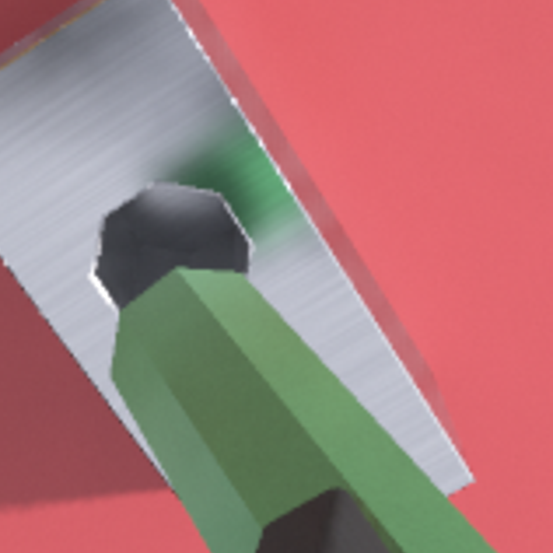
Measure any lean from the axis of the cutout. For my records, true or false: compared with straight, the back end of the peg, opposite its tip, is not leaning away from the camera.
False

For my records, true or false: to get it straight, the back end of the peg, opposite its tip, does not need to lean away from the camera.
True

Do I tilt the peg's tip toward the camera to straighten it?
No.

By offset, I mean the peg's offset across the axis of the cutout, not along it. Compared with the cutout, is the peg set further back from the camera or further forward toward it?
Further back

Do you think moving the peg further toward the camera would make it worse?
No

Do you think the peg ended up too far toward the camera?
No

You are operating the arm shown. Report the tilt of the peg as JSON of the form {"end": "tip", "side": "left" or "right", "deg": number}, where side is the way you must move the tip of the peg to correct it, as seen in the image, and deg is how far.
{"end": "tip", "side": "right", "deg": 17}

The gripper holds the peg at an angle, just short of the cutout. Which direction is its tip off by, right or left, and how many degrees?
Left, 17 degrees

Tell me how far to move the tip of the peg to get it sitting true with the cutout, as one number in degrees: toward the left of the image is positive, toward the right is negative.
-17°

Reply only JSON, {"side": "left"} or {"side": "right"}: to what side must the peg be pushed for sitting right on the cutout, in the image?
{"side": "left"}
